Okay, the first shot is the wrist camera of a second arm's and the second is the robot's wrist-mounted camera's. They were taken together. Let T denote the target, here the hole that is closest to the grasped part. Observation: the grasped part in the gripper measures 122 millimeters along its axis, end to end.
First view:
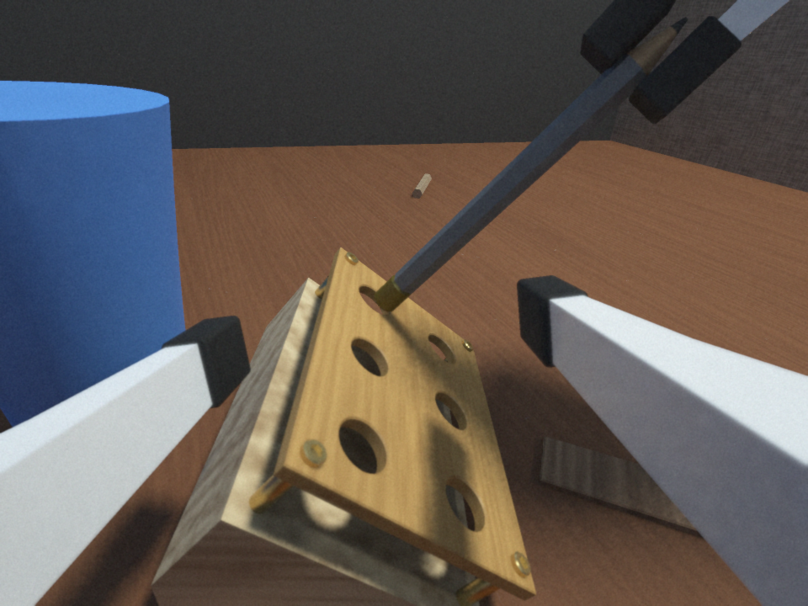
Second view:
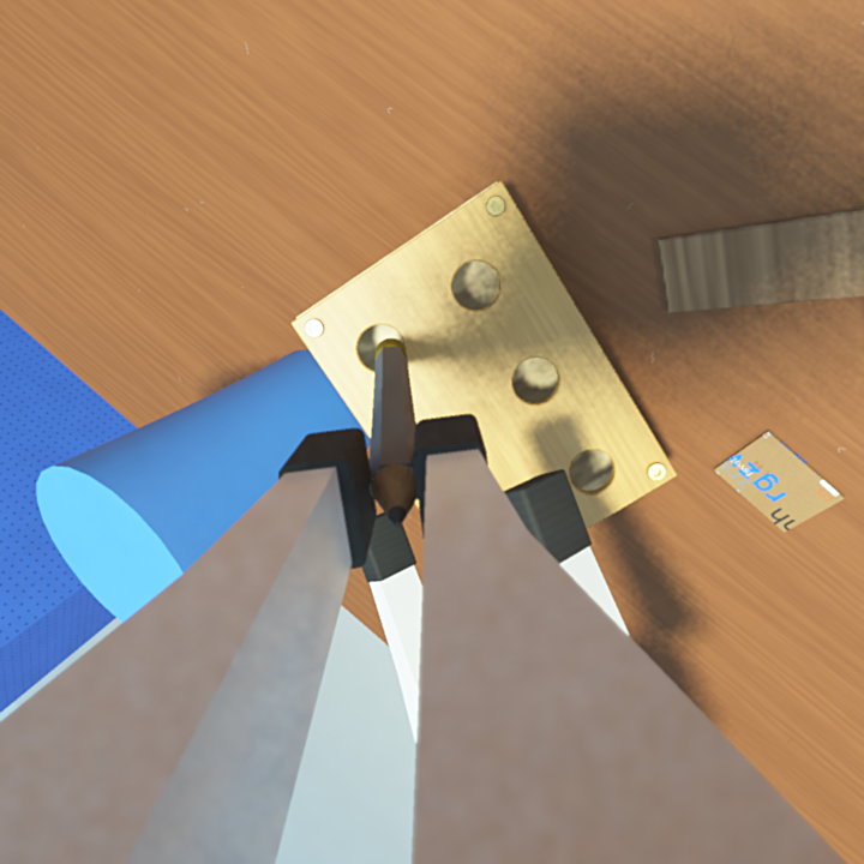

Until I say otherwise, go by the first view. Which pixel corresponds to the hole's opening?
[375, 299]

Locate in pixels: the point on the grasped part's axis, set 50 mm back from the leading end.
[477, 214]

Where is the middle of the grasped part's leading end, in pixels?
[382, 303]

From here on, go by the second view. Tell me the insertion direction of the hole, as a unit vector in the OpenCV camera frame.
[0.00, -0.21, 0.98]

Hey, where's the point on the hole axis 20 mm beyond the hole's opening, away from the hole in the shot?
[375, 355]

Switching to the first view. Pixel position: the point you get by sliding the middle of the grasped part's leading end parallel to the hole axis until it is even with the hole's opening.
[379, 306]

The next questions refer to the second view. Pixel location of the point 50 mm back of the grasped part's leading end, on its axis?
[392, 394]

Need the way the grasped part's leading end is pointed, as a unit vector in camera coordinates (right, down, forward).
[-0.06, -0.32, 0.94]

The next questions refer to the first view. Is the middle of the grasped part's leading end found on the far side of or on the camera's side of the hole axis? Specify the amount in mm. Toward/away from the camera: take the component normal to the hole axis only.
camera's side, 1.7 mm

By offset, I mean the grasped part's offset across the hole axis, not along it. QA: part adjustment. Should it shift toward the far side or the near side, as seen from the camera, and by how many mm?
Far side, 1.7 mm

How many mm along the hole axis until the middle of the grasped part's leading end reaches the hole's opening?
2.0 mm

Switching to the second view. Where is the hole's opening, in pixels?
[380, 348]

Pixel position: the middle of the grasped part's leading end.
[391, 352]

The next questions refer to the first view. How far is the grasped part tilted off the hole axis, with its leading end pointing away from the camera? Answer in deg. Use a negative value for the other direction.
7

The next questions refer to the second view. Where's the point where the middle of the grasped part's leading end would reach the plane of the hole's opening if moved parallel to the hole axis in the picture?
[391, 351]

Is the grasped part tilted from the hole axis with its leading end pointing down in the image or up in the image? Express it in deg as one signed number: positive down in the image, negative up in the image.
-6

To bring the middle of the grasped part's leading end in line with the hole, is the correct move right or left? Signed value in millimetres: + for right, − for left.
-3.4
